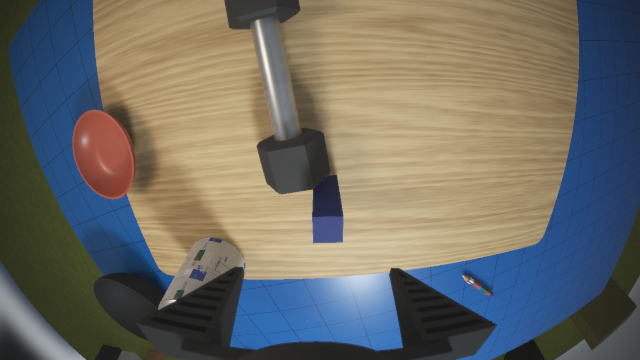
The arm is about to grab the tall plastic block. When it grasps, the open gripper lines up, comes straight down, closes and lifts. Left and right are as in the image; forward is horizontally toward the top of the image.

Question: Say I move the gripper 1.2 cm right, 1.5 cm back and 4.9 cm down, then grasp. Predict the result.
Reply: The fingers miss it, and close on air.
